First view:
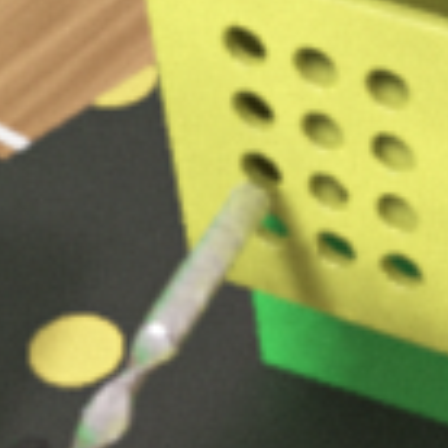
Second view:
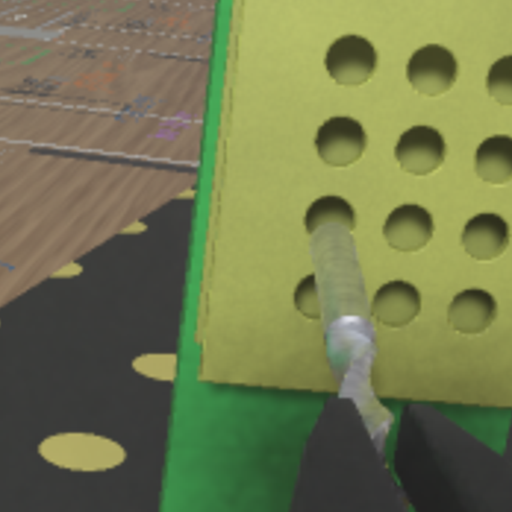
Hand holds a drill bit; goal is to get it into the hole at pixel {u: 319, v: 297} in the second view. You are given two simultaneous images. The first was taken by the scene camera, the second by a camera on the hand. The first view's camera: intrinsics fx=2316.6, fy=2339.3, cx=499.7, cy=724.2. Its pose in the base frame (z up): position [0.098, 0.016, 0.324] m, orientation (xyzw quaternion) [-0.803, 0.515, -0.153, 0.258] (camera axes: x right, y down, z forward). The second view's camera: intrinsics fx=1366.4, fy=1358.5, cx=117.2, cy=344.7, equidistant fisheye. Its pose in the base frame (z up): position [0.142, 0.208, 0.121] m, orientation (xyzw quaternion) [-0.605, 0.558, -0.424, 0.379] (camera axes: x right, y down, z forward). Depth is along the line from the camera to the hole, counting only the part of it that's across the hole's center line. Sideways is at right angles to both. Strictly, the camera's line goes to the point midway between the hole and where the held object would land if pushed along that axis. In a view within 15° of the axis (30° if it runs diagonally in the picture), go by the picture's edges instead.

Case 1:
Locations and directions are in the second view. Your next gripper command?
Tilt the drill bit's tail end 5.4° right and 6.1° to the near side, pivoting on its leading end. Shift the drill bit 5.0 mm left and 8.6 mm to the far side. Then guide it straight in.

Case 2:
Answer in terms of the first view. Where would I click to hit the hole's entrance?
x=268, y=229

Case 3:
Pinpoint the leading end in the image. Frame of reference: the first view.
x=255, y=194

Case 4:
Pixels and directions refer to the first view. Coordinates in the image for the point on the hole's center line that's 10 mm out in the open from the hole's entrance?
x=239, y=268

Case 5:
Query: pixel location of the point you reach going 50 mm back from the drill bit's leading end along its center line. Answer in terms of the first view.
x=97, y=433

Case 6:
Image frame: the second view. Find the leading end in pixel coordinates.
x=331, y=240

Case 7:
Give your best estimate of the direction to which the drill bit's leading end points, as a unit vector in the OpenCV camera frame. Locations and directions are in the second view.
[0.06, -0.48, 0.88]

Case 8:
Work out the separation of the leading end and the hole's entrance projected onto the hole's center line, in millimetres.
2.7 mm

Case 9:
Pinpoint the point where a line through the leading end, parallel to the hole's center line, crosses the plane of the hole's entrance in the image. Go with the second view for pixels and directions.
x=329, y=235

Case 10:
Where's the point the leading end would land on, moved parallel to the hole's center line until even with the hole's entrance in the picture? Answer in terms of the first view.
x=263, y=183

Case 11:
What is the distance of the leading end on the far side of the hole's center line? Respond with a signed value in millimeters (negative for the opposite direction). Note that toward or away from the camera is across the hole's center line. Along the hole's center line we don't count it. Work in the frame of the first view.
-8.5

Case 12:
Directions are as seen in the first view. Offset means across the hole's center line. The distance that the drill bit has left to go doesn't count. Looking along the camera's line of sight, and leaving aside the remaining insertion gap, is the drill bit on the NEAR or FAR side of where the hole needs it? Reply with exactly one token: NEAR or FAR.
NEAR
